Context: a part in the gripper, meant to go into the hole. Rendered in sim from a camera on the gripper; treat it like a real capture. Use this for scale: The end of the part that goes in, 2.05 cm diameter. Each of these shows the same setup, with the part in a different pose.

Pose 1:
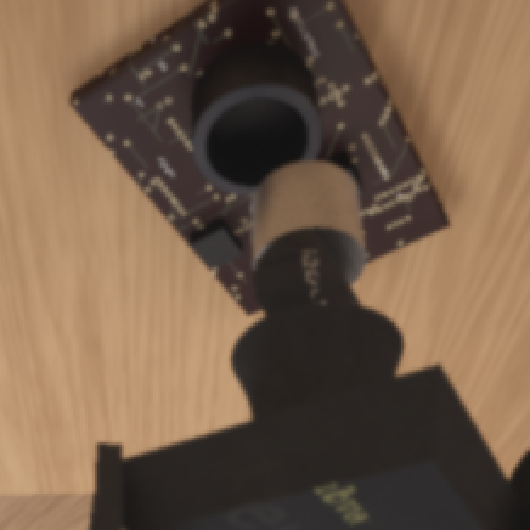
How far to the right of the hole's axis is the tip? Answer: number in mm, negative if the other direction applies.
7.9
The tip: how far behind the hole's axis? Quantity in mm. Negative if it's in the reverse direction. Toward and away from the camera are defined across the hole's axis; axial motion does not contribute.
-3.9
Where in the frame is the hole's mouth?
(257, 144)

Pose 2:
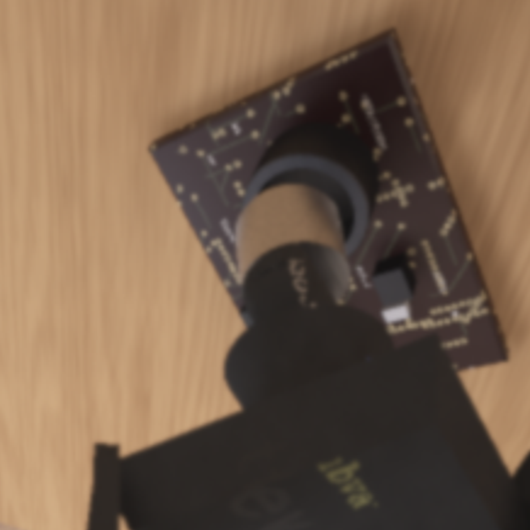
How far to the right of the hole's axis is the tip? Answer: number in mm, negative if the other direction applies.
-2.5
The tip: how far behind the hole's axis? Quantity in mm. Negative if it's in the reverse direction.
-6.2
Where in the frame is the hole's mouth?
(303, 216)
